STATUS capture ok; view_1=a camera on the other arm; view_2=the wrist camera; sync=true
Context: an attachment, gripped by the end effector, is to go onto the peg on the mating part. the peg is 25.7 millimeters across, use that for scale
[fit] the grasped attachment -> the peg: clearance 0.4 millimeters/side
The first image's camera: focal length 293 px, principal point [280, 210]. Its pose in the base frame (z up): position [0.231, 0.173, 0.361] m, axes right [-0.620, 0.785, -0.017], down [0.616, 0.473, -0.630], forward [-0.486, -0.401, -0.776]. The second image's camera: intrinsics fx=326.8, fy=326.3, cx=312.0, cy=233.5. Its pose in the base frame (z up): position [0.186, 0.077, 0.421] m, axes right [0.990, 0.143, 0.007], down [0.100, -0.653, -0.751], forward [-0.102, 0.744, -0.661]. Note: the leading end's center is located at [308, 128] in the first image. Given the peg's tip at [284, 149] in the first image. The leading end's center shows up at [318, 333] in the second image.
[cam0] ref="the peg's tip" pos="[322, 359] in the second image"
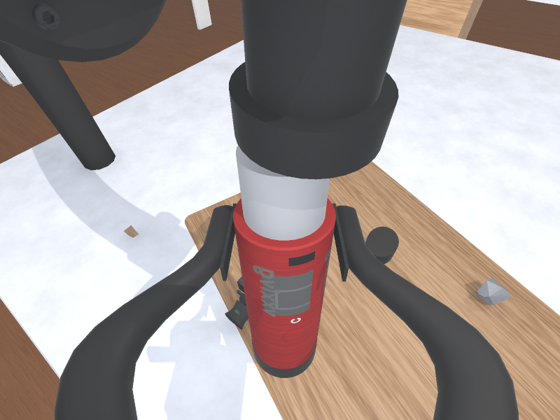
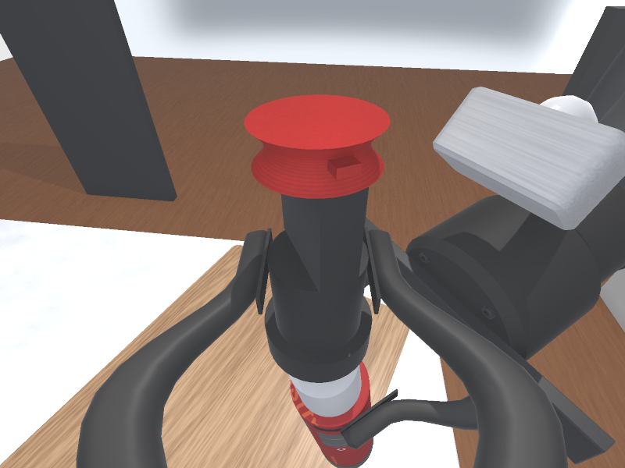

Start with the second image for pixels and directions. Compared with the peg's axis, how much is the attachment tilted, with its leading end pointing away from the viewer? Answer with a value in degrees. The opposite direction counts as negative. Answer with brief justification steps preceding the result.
Leading end at [318, 333]
50 mm back along its center line: [317, 222]
If it were straight, that would be at [290, 238]
The difference has a component of 9.7 px away from the viewer
At about 2.81 px/mm, that's 9.7 / 2.81 = 3.5 mm
Its tail end leans asin(3.5 / 50) = 4° that way, so its leading end points toward the viewer
Answer: -4
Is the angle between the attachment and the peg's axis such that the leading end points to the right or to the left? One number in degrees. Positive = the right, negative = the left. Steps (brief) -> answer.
Leading end at [318, 333]
50 mm back along its center line: [317, 222]
If it were straight, that would be at [290, 238]
The difference has a component of 30.9 px to the right
At about 4.0 px/mm, that's 30.9 / 4.0 = 7.7 mm
Its tail end leans asin(7.7 / 50) = 9° that way, so its leading end points to the left
Answer: -9
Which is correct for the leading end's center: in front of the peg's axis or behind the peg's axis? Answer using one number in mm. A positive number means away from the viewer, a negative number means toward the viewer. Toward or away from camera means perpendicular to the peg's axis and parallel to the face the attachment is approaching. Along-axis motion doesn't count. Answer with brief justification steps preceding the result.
The second image: leading end at [318, 333], peg at [322, 359]
The first image: leading end at [308, 128], peg at [284, 149]
Let g be the gap along the axis, d the offset away from the second image's camera, and s the offset to the right in the second image
s ≈ 1.2 mm
In the second image it looks 8.6 mm out along the axis: 0.4 g + 0.92 d - 0.01 s = 8.6
In the first image it looks 4.9 mm out along the axis: 0.87 g - 0.13 d - 0.47 s = 4.9
Solving: g = 7.2 mm, d = 6.2 mm
Answer: +6.2
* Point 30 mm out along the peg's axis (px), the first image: [284, 14]
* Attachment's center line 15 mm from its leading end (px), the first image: [314, 65]
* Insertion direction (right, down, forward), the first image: [0.01, 0.76, 0.65]
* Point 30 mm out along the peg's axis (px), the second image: [309, 317]
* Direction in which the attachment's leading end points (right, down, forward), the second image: [0.01, 0.77, 0.64]
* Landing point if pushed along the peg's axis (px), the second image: [320, 342]
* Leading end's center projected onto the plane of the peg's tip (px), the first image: [306, 154]
